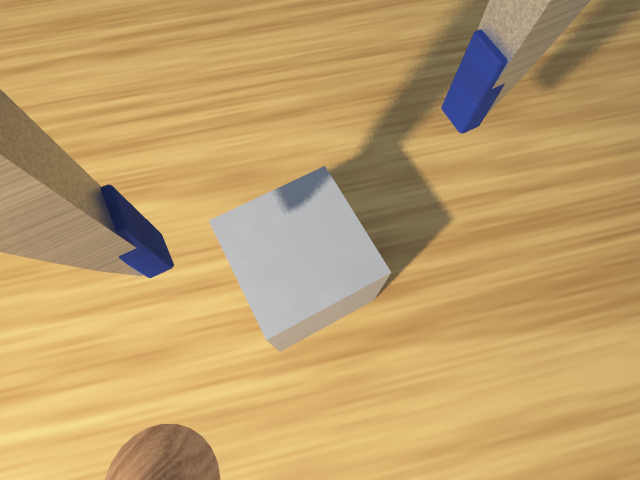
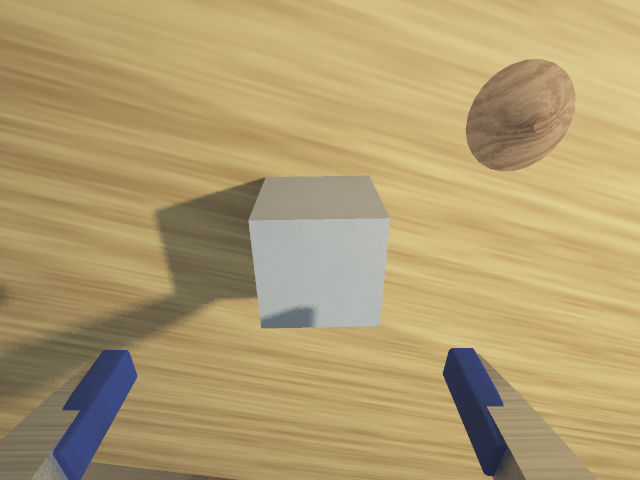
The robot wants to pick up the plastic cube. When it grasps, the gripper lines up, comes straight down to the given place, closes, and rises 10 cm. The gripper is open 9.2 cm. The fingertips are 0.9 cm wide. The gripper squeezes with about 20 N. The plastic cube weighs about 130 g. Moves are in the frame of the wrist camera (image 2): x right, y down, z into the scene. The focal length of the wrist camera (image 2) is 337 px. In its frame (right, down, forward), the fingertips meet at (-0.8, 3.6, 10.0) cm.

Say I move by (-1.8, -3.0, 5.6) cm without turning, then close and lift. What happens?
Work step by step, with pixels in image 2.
Open fingertips: (163, 254) and (362, 254)
Their height above the table: 3.1 cm
Way in: a finger hits the plastic cube at (382, 291).
Answer: A finger hits the plastic cube on the way in.

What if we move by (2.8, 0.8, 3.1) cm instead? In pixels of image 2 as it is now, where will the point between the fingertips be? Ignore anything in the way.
(370, 353)

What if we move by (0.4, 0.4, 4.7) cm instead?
(309, 332)
